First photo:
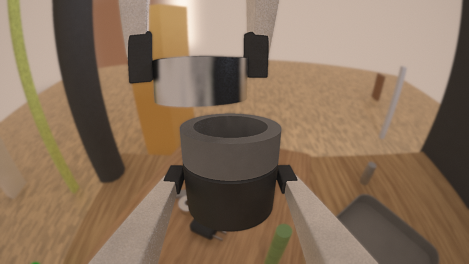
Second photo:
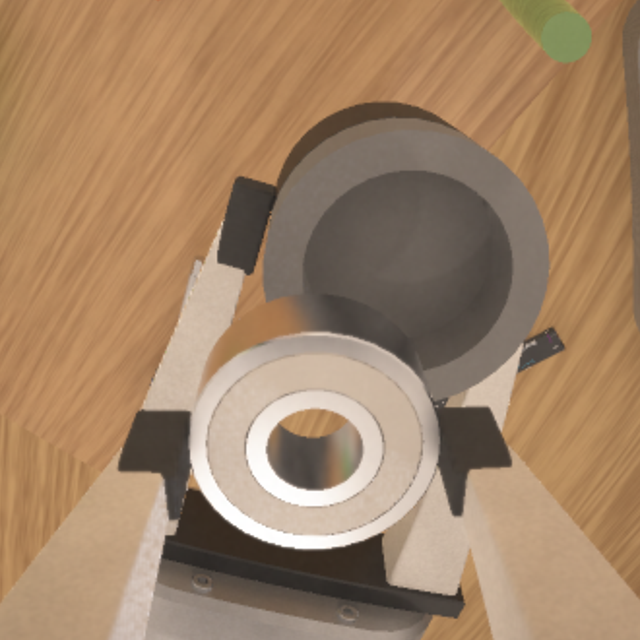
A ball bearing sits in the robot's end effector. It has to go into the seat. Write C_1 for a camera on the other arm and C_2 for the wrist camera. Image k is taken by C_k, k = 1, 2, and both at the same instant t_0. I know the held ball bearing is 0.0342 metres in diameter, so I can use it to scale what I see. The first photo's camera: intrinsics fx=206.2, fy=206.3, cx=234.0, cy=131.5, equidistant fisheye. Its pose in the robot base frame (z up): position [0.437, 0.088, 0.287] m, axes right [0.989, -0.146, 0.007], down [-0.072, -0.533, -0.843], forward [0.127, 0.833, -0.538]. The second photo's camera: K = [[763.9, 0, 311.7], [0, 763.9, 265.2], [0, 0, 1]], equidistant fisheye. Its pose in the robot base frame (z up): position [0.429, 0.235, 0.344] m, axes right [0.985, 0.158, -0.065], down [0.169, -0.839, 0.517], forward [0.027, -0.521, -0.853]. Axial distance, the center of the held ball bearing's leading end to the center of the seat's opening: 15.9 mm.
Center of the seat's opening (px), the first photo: [230, 124]
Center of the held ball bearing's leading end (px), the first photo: [200, 97]
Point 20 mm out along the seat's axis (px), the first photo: [230, 82]
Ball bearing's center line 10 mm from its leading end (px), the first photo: [200, 70]
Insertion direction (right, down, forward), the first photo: [-0.01, 0.95, 0.32]
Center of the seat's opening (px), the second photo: [409, 275]
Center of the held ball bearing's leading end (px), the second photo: [313, 400]
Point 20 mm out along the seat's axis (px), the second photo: [428, 322]
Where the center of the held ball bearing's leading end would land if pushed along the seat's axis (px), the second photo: [312, 356]
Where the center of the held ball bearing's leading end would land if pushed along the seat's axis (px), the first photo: [202, 138]
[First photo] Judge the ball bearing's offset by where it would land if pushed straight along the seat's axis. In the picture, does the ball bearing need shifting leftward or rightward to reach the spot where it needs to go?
It needs shifting rightward.
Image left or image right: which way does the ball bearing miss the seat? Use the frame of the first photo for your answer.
Image left
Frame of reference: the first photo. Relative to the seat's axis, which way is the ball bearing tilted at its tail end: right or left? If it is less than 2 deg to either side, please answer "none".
none
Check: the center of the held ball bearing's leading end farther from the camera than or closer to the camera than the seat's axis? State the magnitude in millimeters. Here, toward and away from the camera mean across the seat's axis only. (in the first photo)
17.6 mm closer
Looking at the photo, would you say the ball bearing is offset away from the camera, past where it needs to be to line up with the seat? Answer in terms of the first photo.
No
